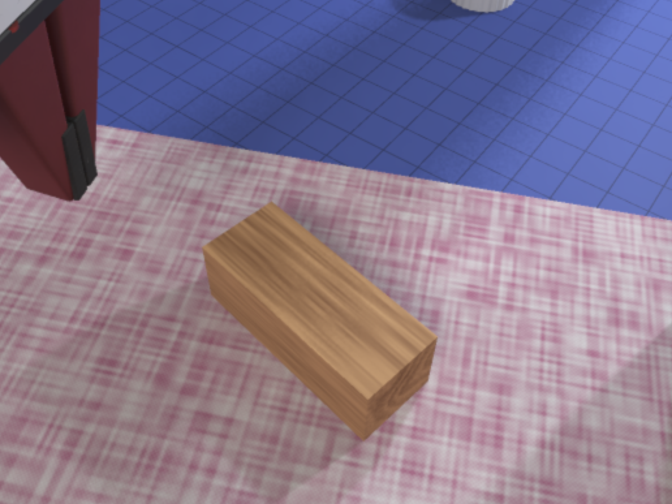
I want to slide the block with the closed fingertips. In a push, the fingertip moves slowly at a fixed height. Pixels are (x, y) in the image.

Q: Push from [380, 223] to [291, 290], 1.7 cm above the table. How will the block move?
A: It slides, and turns counterclockwise by about 30° (seen from above).
